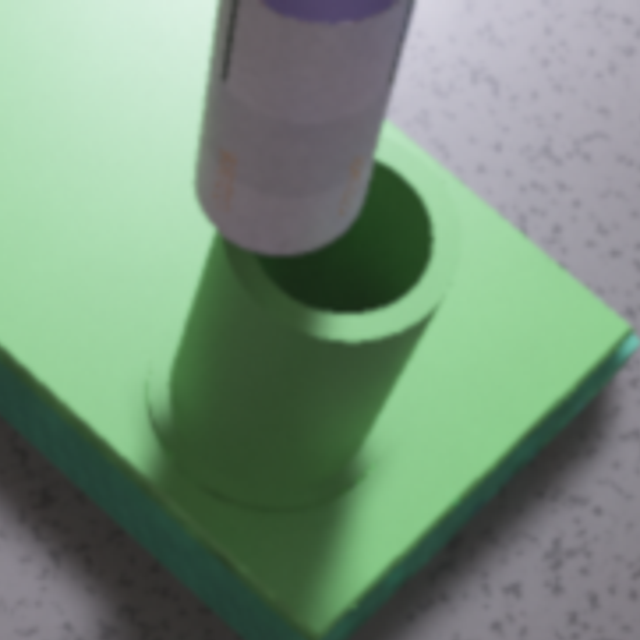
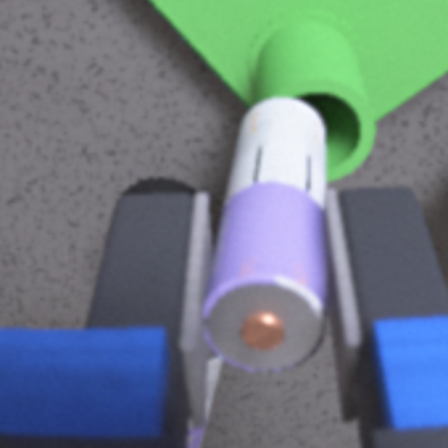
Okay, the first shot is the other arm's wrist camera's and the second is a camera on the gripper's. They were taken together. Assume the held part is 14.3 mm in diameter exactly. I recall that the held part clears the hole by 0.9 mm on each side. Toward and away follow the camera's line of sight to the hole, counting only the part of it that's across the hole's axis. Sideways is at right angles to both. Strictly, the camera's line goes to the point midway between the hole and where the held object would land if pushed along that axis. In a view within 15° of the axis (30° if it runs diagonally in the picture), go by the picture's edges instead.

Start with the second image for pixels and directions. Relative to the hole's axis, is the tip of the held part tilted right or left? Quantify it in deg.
Right, 4.2 degrees
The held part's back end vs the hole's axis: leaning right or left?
Left
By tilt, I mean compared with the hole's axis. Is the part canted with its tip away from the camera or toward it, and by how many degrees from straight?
Tip away from the camera, 3.2°
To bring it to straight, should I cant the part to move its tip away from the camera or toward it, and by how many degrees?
Tip toward the camera, 3.2°
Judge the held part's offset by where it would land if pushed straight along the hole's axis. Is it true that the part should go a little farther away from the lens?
Yes
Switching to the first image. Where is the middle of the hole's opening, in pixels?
[341, 231]
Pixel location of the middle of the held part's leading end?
[278, 183]
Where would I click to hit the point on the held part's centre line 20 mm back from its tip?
[311, 21]
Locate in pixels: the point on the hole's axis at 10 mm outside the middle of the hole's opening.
[370, 164]
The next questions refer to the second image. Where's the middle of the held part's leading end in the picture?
[282, 136]
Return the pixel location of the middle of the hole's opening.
[316, 132]
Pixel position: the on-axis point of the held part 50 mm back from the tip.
[263, 328]
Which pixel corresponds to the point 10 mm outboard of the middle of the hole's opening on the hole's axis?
[321, 161]
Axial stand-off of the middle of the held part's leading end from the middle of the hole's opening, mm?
5.0 mm
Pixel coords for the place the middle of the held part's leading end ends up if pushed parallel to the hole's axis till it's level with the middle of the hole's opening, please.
[281, 122]
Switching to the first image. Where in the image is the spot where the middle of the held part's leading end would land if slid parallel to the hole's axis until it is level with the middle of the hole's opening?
[266, 216]
